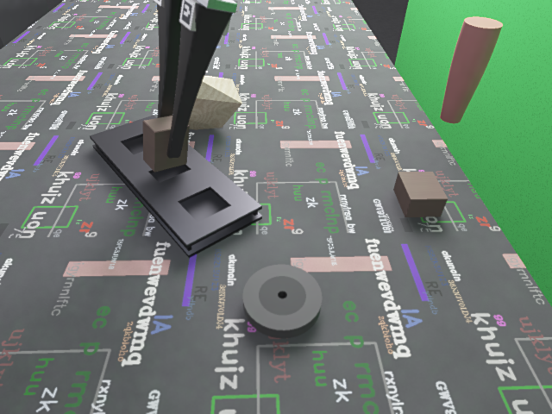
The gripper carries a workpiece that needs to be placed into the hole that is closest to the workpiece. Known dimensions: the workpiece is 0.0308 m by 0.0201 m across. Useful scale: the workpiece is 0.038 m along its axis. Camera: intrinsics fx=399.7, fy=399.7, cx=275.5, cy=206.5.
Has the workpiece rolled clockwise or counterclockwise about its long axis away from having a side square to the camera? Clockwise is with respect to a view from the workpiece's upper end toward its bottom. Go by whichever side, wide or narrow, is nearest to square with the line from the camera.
counterclockwise
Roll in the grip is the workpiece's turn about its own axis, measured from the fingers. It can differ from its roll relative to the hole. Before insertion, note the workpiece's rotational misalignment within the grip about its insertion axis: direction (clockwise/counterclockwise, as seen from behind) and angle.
Counterclockwise, 6.9°
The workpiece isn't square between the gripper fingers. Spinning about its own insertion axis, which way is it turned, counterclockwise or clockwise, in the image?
counterclockwise
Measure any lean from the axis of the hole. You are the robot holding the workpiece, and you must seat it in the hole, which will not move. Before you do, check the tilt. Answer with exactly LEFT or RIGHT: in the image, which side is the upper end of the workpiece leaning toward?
RIGHT
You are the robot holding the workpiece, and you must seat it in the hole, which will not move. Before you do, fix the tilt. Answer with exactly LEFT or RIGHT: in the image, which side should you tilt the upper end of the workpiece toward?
LEFT
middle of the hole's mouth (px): x=169, y=170
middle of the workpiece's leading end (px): x=165, y=162
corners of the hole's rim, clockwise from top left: x=148, y=171, x=179, y=158, x=191, y=169, x=159, y=182
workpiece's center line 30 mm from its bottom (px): x=166, y=132
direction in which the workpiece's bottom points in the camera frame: [-0.20, 0.77, 0.61]
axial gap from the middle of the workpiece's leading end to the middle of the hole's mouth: 9.7 mm
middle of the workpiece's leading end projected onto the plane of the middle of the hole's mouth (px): x=167, y=171
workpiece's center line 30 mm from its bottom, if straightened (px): x=159, y=132
